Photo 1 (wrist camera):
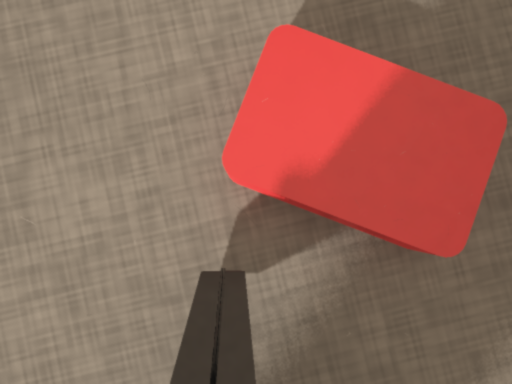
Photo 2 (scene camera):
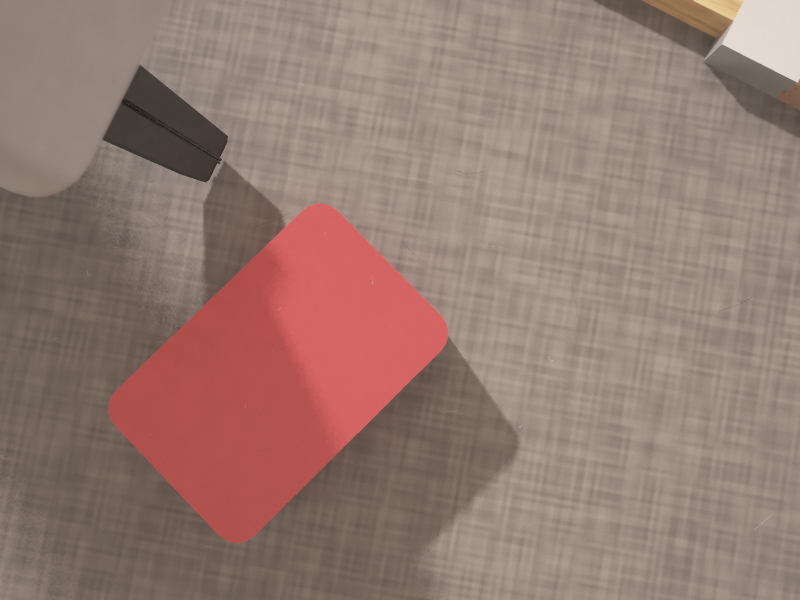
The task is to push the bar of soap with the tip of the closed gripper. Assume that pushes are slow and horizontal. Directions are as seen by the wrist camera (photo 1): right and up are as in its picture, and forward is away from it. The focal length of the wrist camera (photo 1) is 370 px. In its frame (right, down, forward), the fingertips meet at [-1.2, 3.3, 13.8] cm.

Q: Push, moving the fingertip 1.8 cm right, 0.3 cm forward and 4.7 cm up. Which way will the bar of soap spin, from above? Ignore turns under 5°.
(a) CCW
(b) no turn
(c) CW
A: c
